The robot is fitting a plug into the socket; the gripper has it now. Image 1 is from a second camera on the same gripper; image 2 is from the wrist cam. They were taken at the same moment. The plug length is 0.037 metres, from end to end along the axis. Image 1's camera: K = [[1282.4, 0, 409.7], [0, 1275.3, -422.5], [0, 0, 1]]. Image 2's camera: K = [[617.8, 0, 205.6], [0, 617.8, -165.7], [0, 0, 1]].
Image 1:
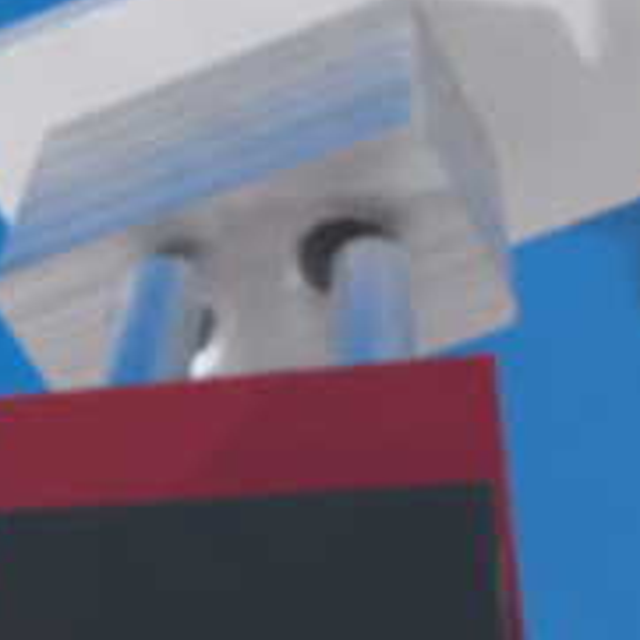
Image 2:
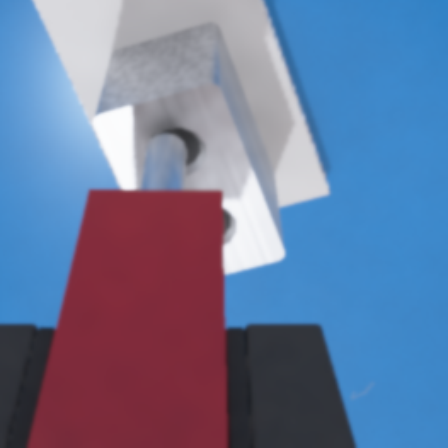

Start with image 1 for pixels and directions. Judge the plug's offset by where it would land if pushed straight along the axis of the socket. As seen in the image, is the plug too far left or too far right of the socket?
Too far right
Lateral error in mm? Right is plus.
0.7 mm
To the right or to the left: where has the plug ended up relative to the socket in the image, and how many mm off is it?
To the right, 0.7 mm
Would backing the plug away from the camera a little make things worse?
No
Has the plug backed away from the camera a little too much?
No
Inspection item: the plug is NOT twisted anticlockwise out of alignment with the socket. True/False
True
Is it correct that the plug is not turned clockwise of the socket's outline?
No
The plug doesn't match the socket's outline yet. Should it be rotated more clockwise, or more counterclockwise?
It should be rotated more counterclockwise.
